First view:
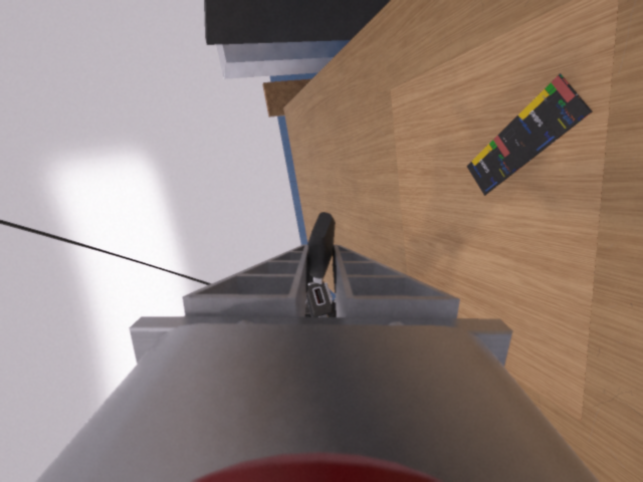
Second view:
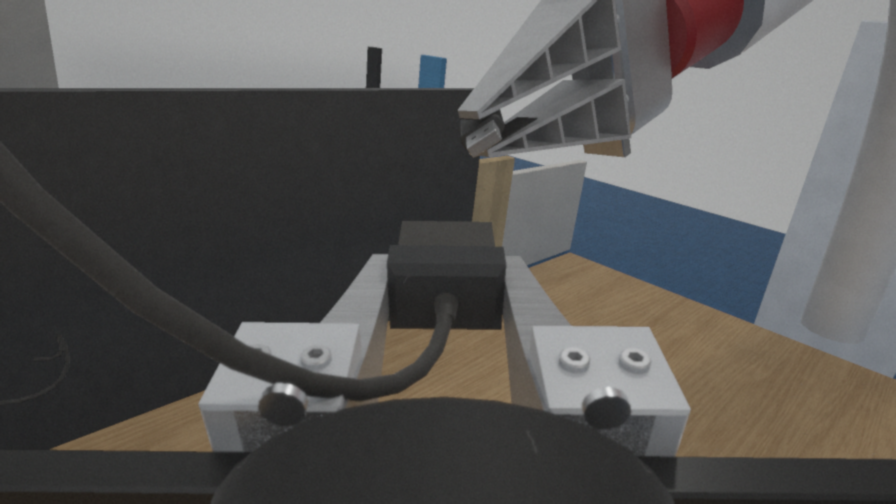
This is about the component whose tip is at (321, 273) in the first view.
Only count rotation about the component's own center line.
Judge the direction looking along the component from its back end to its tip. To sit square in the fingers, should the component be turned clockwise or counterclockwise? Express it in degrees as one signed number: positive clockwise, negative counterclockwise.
-19
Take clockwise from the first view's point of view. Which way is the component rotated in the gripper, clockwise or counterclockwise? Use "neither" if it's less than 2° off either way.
clockwise
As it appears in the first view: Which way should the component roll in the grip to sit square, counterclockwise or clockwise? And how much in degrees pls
counterclockwise, 19°
